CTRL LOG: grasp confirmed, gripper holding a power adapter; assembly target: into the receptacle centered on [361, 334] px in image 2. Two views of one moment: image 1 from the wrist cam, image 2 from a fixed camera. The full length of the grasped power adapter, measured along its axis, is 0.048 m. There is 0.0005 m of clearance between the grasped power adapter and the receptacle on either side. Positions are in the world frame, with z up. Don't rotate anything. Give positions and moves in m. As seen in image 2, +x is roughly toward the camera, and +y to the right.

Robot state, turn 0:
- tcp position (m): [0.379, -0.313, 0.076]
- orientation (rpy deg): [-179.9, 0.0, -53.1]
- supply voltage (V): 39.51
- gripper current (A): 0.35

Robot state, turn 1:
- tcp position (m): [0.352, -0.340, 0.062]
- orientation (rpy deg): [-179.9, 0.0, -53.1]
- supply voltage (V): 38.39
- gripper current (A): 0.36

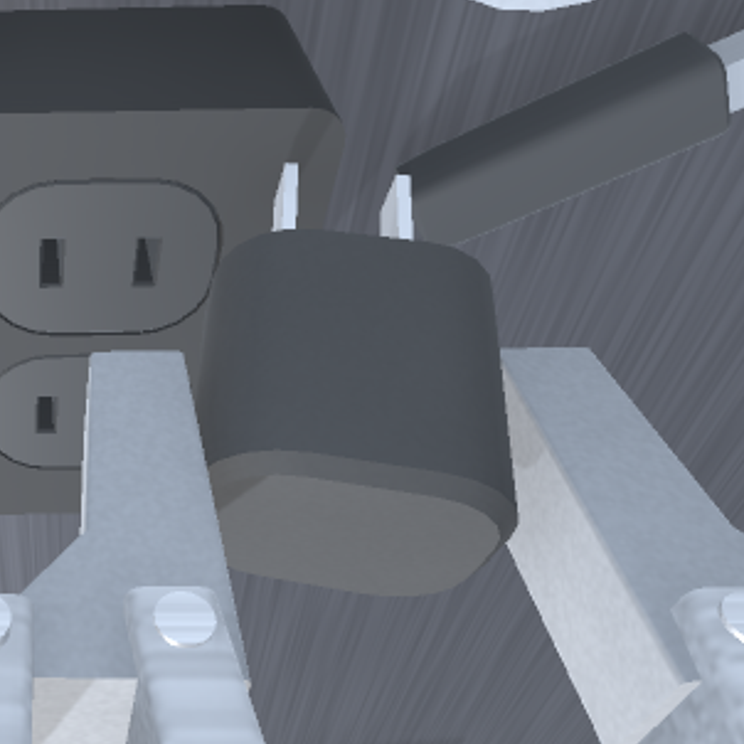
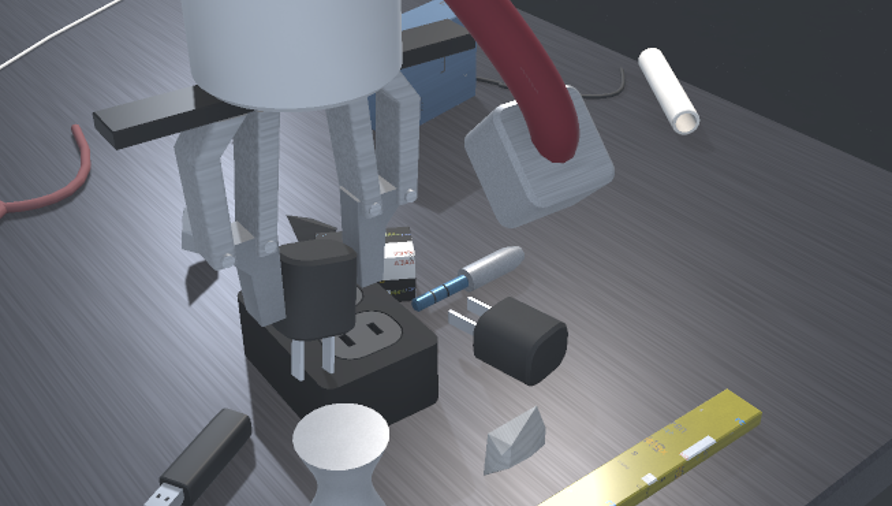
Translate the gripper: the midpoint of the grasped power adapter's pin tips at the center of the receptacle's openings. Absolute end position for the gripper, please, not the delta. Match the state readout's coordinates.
[0.325, -0.325, 0.060]
